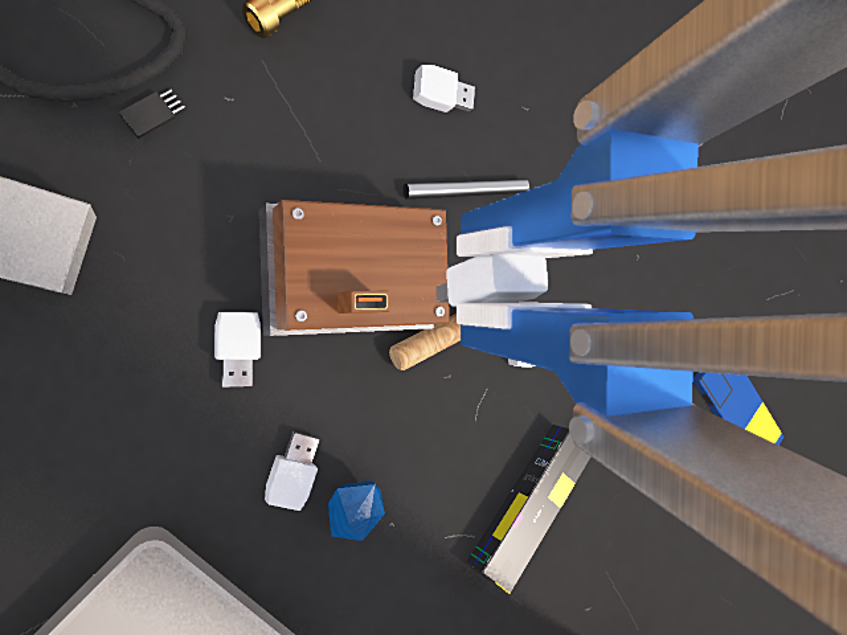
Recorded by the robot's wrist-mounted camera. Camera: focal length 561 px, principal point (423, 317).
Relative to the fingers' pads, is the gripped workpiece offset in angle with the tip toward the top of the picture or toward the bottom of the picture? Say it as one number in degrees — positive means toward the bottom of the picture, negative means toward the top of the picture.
+9.1
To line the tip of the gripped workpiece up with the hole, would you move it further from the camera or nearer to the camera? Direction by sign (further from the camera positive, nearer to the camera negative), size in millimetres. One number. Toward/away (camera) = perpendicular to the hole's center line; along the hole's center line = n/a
-1.0
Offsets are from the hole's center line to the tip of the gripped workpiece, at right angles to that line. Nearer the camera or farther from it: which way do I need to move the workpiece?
Nearer the camera.
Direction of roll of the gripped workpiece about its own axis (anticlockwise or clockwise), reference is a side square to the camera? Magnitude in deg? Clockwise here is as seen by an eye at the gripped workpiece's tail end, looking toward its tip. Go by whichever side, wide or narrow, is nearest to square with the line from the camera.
Clockwise, 15.3°
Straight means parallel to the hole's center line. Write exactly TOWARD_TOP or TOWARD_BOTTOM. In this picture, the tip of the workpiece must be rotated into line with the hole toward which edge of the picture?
TOWARD_TOP
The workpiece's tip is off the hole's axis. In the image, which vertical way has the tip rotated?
Down
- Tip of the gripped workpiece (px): (454, 294)
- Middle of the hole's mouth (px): (371, 301)
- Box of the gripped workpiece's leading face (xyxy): [435, 286, 473, 302]
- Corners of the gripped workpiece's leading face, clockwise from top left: (435, 286), (472, 286), (473, 302), (436, 302)
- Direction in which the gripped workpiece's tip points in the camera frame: [-0.44, 0.12, 0.89]
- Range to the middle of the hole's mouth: 21.7 cm
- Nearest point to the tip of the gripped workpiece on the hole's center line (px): (451, 294)
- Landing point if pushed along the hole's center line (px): (373, 301)
